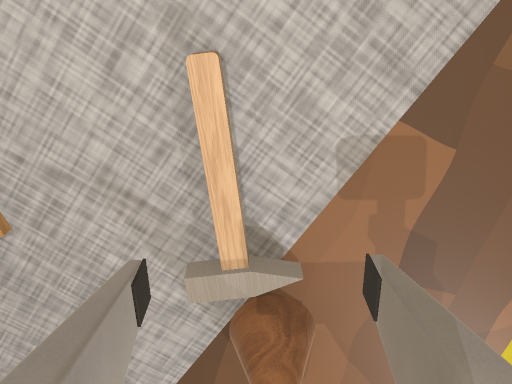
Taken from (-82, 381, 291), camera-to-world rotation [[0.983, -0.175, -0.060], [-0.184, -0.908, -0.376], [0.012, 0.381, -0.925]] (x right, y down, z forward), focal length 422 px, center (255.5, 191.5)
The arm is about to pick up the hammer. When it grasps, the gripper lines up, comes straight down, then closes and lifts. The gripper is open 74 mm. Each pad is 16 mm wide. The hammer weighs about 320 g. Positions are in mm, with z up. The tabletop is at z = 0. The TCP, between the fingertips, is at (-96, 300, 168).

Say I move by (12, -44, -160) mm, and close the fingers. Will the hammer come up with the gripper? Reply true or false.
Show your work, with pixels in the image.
Open fingertips: (229, 201) and (330, 199)
Their height above the table: 8 mm
Way in: a finger hits the hammer at (228, 196).
Answer: false

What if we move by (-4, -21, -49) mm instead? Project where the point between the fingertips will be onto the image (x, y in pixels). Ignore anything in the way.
(255, 254)

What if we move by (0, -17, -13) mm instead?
(263, 292)
